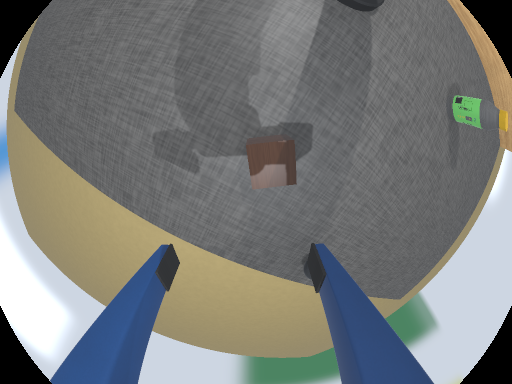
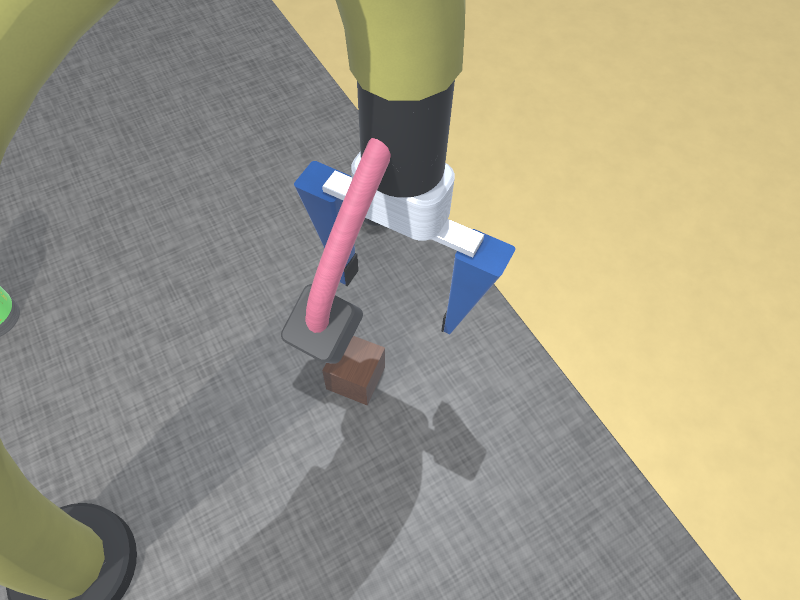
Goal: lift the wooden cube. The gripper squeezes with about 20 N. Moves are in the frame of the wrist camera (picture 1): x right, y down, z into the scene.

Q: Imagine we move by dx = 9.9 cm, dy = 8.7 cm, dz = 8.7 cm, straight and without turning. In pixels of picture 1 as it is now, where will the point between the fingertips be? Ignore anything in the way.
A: [326, 290]

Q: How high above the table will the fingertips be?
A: 7.1 cm

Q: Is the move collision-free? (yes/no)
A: yes

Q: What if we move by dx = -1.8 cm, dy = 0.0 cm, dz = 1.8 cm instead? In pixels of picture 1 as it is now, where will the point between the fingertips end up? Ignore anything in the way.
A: [216, 246]

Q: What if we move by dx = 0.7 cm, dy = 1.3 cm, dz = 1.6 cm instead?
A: [253, 265]

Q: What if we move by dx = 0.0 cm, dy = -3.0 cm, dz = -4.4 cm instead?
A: [226, 217]

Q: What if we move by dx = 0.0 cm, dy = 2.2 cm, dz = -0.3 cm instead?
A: [241, 290]
